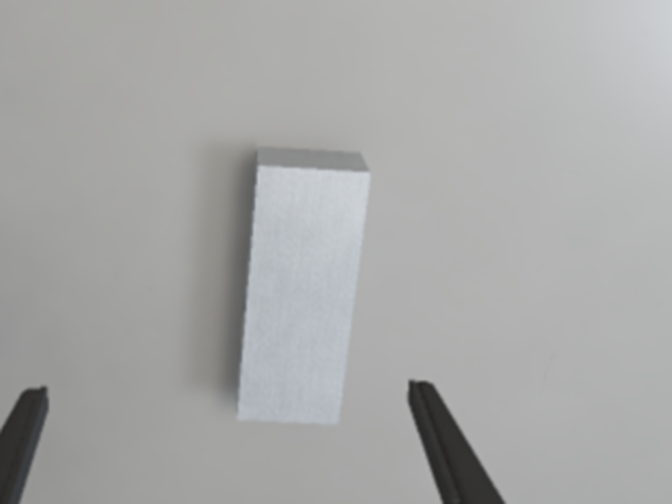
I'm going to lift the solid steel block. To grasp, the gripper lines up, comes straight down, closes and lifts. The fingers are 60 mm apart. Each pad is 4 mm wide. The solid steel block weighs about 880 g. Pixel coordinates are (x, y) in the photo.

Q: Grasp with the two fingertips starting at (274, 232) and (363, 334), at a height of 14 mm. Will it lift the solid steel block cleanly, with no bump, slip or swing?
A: No
